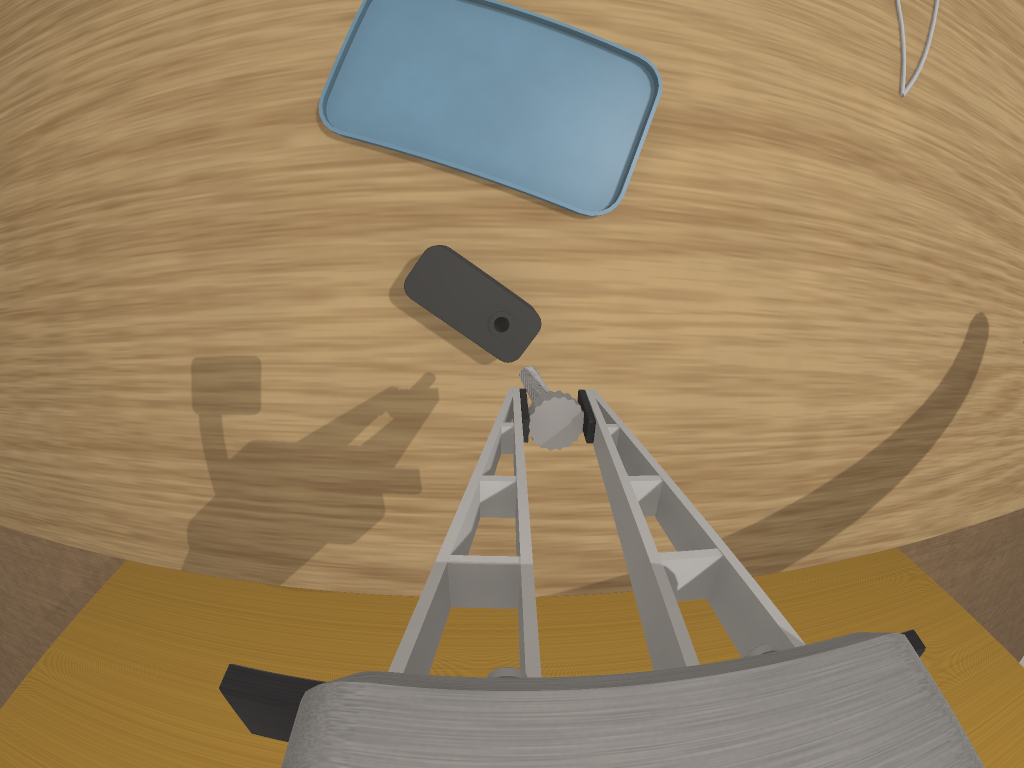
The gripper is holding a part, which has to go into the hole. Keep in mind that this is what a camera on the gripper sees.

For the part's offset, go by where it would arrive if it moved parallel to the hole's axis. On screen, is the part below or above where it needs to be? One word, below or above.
below
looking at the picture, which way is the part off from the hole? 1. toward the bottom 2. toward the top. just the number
1
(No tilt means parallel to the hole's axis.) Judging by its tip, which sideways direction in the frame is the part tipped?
Left
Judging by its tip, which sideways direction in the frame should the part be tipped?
Right
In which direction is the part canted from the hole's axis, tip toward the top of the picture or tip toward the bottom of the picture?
Up
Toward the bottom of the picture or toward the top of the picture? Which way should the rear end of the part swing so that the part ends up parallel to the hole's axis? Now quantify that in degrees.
4° up
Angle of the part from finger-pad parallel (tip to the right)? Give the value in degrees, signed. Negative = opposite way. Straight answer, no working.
-8
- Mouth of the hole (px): (501,324)
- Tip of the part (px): (528,374)
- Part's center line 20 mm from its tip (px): (538,391)
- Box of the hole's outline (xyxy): [493, 316, 509, 332]
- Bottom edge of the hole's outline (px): (501,332)
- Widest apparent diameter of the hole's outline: 16 px
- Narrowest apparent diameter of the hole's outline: 15 px
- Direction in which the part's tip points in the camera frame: [-0.16, -0.35, 0.93]
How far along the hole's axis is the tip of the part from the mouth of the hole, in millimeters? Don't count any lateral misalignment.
Can't tell exactly from nearly end-on: probably 61 to 91 mm. A look from the side would help.
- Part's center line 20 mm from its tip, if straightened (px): (532,388)
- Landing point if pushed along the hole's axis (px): (515,335)
